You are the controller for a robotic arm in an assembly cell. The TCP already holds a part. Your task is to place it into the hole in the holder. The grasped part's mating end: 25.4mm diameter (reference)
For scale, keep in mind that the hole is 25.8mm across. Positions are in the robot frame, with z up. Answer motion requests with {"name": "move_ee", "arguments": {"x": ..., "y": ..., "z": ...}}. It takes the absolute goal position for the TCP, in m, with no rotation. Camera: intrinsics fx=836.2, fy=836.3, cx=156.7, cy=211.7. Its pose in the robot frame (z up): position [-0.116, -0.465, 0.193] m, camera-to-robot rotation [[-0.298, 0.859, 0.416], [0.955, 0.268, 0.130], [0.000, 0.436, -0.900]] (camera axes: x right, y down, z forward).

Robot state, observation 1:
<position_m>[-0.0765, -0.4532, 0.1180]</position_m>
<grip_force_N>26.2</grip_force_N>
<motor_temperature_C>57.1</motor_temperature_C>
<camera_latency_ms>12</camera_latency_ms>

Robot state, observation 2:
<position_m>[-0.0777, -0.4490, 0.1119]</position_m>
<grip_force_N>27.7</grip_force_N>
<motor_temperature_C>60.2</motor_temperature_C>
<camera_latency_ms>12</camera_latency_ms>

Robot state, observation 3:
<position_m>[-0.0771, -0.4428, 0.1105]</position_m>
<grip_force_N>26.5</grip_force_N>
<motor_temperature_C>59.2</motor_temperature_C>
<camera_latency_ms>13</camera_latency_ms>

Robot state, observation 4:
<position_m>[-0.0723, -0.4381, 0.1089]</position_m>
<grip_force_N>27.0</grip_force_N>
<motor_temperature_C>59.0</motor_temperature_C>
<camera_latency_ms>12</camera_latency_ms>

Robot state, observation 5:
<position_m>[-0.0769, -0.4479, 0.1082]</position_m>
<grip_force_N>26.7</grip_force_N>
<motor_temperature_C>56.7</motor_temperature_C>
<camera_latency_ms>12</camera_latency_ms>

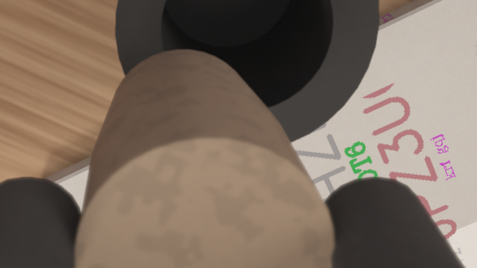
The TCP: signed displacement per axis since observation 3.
[0.0002, -0.0051, -0.0023]

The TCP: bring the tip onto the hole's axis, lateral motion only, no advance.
{"name": "move_ee", "arguments": {"x": -0.0902, "y": -0.4417, "z": 0.1082}}

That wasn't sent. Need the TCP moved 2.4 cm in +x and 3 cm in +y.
{"name": "move_ee", "arguments": {"x": -0.0529, "y": -0.4179, "z": 0.1082}}
